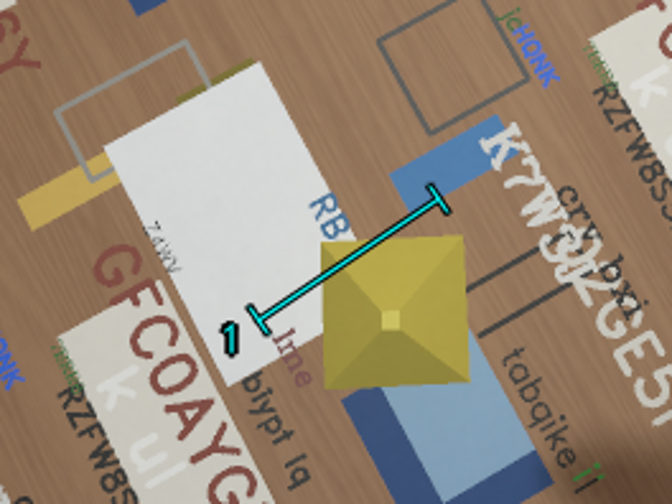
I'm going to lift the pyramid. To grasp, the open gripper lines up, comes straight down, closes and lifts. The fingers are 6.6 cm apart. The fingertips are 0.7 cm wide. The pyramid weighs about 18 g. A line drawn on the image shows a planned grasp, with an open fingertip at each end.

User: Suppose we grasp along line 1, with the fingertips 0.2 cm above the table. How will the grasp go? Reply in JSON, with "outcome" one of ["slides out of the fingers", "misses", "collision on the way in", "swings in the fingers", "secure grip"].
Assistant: {"outcome": "slides out of the fingers"}
